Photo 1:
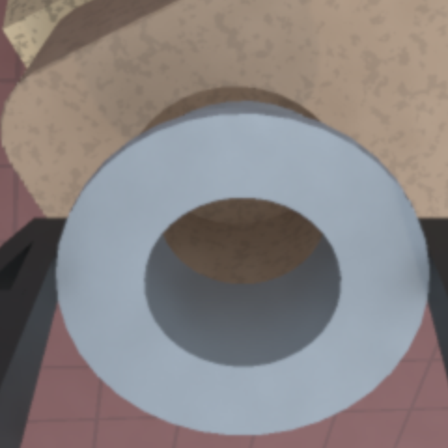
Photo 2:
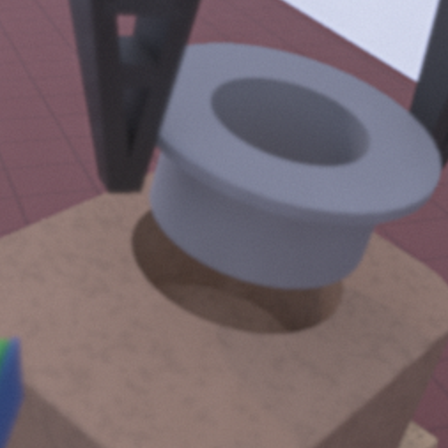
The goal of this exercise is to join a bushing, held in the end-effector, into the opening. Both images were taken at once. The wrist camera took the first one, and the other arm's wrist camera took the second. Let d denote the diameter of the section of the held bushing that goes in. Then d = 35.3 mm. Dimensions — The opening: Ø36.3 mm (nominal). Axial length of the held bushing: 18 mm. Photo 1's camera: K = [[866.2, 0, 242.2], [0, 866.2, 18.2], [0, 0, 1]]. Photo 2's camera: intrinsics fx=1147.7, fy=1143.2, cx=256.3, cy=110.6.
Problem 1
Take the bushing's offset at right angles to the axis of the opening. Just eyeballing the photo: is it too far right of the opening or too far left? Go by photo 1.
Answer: It's too far right.
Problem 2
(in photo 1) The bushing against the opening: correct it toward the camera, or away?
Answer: away
